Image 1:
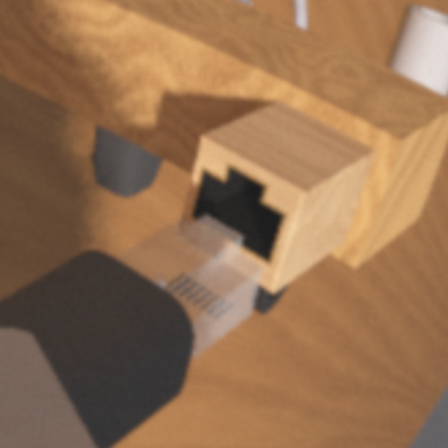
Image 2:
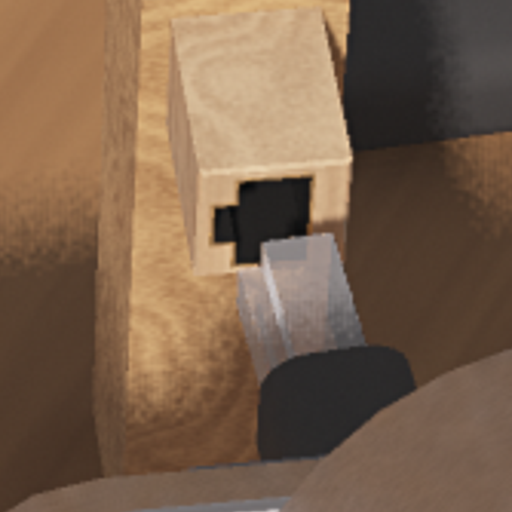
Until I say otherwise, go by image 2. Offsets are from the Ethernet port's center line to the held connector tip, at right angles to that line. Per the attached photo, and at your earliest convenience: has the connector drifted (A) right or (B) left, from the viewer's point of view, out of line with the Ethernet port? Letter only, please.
A
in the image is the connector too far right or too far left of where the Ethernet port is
too far right
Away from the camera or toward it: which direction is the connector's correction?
Away from the camera.
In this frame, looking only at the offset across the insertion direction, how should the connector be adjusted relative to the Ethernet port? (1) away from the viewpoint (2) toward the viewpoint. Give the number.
1
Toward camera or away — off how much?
4 mm toward the camera.
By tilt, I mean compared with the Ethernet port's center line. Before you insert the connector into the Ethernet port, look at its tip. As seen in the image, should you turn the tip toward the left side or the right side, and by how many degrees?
The right side, 4 degrees
